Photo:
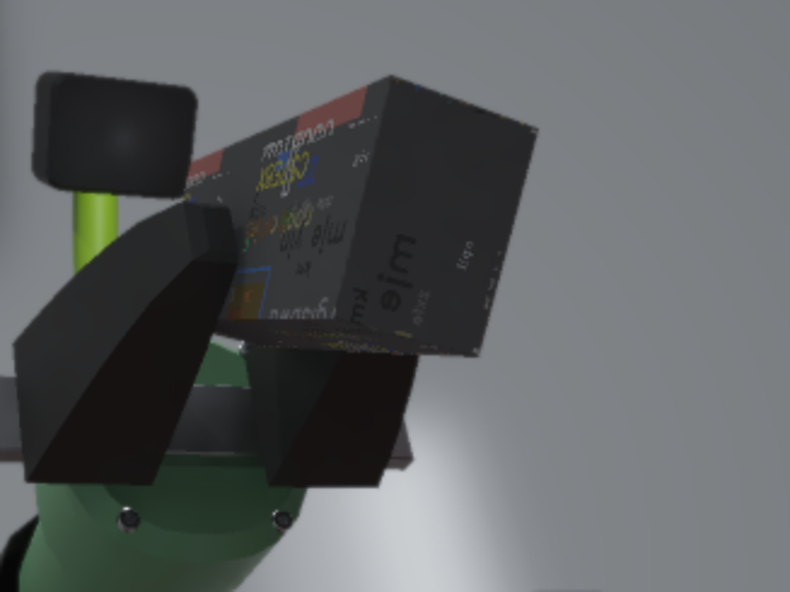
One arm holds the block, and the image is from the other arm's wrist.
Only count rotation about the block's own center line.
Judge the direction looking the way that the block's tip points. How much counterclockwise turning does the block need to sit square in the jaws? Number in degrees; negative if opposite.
-10
